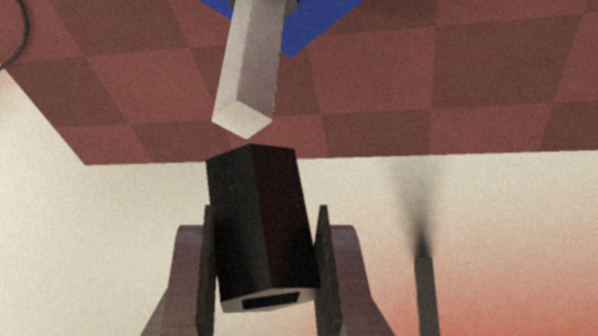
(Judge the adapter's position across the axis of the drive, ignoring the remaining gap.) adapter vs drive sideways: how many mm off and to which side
3.0 mm, right
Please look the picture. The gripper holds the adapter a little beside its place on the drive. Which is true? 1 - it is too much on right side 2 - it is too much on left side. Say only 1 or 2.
1
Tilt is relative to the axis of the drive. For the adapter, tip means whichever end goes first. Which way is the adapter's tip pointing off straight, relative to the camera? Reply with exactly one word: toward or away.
toward
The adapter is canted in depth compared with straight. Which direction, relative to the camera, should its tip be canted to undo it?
Away from the camera
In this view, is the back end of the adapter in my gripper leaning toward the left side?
No
